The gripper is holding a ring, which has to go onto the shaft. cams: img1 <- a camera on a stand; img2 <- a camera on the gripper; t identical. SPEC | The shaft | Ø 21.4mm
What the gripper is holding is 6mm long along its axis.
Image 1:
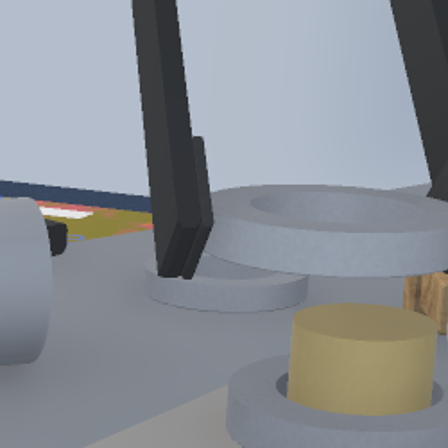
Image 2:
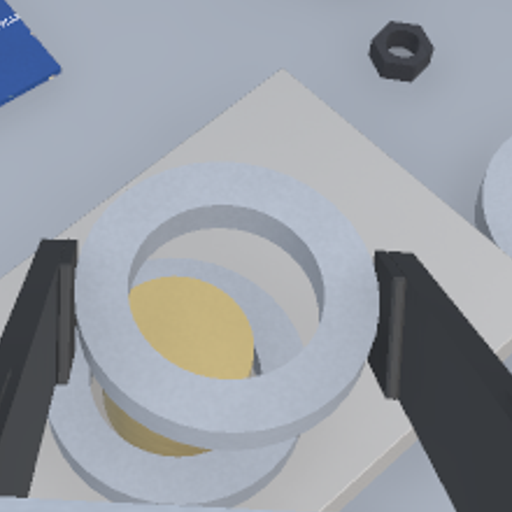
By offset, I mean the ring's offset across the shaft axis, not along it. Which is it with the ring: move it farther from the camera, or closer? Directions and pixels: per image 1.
Move it farther from the camera, 1.8 mm.
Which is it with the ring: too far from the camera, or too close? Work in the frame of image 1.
Too close to the camera, 1.8 mm.
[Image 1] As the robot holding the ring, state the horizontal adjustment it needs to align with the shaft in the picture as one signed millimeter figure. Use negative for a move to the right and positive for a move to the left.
-5.5 mm
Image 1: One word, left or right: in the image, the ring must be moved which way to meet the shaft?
right
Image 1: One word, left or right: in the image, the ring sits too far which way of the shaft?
left
